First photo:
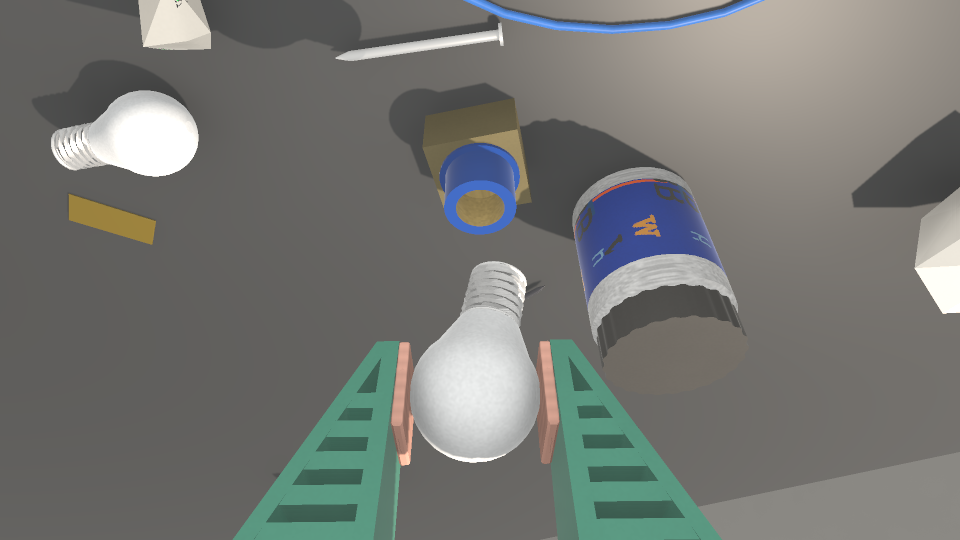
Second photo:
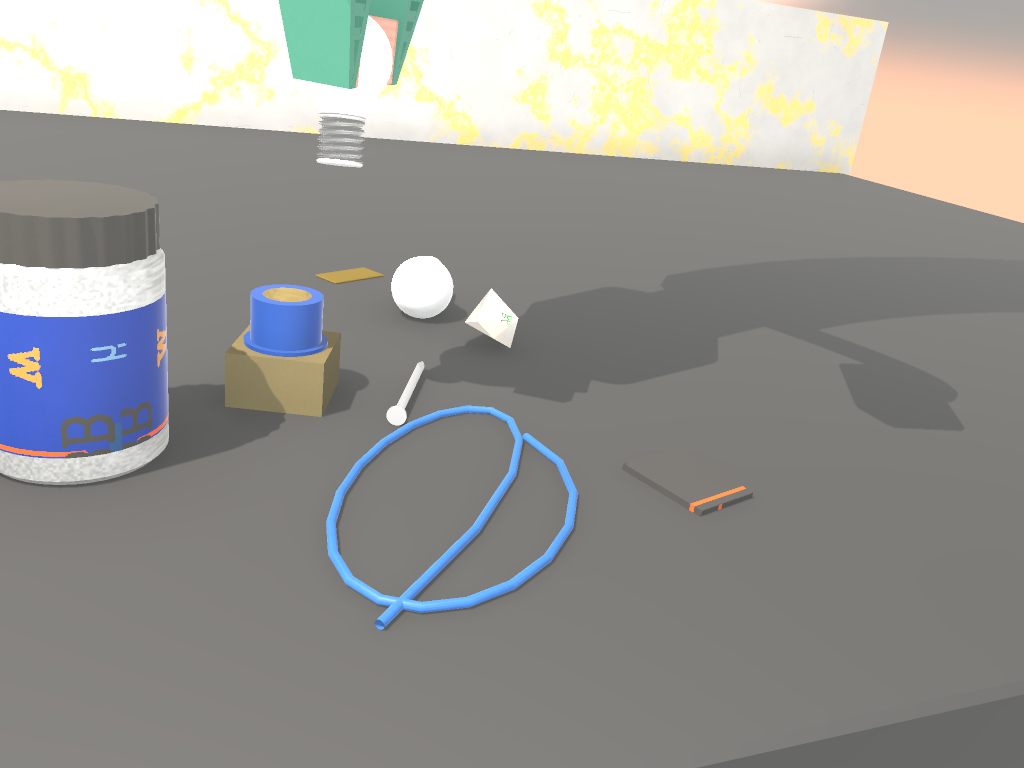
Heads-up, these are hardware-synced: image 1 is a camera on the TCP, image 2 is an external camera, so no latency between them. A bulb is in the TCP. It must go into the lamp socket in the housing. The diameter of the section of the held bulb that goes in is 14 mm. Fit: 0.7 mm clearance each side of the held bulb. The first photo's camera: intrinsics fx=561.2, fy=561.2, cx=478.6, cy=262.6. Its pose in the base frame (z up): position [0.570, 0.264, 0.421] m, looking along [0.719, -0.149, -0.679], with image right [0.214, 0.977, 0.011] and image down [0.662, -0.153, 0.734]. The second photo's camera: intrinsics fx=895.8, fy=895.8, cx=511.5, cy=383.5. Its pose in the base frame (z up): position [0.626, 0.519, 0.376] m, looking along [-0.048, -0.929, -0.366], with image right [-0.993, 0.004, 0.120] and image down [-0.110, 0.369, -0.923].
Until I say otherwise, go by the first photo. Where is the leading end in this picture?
[498, 278]

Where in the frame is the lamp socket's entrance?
[480, 208]

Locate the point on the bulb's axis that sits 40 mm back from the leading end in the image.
[465, 438]

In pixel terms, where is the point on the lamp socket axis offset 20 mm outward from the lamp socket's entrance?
[481, 254]

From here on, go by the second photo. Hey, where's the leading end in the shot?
[339, 164]

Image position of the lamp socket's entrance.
[287, 294]

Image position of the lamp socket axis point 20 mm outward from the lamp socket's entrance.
[289, 233]

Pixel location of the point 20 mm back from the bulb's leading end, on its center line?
[343, 94]

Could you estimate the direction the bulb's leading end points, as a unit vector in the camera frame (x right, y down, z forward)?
[-0.09, 0.98, 0.17]

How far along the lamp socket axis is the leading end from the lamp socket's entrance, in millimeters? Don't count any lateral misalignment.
44 mm

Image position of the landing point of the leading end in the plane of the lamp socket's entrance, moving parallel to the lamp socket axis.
[332, 307]

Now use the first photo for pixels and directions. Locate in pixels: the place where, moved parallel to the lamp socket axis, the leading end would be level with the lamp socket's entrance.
[493, 164]

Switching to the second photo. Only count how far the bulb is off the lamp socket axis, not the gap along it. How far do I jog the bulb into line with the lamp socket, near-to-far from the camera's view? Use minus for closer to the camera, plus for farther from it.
+10 mm

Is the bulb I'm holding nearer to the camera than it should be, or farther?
It's nearer than it should be.

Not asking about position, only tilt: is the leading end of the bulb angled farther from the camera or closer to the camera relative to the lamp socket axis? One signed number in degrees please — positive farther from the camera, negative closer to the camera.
-12

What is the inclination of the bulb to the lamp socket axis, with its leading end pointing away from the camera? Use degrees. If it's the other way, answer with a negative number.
-12

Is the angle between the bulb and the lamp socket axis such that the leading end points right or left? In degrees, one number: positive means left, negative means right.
1

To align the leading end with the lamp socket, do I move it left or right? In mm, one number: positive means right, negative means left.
-14

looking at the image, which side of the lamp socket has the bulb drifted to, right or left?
right

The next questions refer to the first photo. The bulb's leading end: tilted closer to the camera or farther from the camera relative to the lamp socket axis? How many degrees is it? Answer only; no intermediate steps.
Closer, 4 degrees

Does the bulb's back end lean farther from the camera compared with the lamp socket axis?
Yes

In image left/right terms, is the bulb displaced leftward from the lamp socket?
No
